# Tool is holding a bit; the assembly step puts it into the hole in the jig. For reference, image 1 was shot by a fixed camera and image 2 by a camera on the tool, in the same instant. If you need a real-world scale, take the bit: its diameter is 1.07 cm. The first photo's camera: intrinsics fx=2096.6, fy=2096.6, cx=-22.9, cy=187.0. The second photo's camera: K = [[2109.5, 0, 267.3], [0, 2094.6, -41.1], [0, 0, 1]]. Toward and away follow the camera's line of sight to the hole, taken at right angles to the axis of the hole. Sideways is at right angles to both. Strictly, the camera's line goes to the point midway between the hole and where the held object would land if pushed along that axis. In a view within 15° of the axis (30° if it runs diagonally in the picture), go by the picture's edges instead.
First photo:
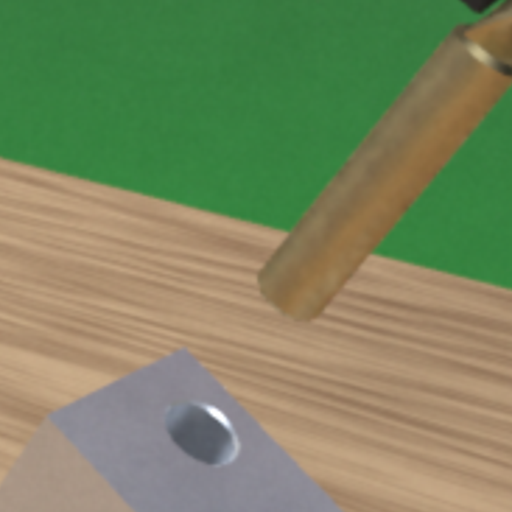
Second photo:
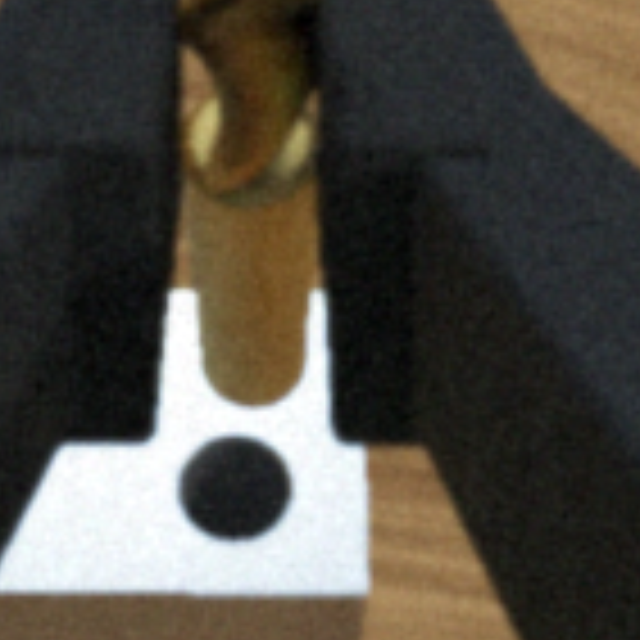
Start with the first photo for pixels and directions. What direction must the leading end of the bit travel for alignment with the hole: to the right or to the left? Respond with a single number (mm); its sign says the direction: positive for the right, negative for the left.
1.8

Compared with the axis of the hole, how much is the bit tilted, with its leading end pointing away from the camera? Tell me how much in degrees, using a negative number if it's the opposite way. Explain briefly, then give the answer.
If it were straight, the bit would be seen about 56° from end-on
It's seen about 64° from end-on
Its rear end leans 64 - 56 = 8° further from the camera, so its leading end points nearer to the camera
Answer: -8

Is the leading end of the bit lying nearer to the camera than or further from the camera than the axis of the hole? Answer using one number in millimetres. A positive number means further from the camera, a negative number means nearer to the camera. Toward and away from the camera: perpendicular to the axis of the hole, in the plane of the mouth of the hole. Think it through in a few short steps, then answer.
The first photo: leading end at [283, 299], hole at [201, 431]
The second photo: leading end at [253, 361], hole at [234, 486]
Let g be the gap along the axis, d the offset away from the first photo's camera, and s the offset to the right in the first photo
s ≈ -1.8 mm
In the first photo it looks 22.4 mm out along the axis: 0.78 g + 0.62 d = 22.4
In the second photo it looks 11.7 mm out along the axis: 0.42 g - 0.88 d - 0.23 s = 11.7
Solving: g = 28.2 mm, d = 0.6 mm
Answer: 0.6

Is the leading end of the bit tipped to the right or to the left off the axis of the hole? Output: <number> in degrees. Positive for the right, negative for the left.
-3
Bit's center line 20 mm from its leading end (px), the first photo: [365, 199]
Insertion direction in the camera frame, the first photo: [-0.41, 0.70, 0.59]
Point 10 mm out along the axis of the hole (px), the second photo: [234, 445]
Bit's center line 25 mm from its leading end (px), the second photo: [251, 260]
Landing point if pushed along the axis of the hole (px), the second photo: [253, 486]
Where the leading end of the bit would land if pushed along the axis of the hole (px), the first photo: [193, 422]
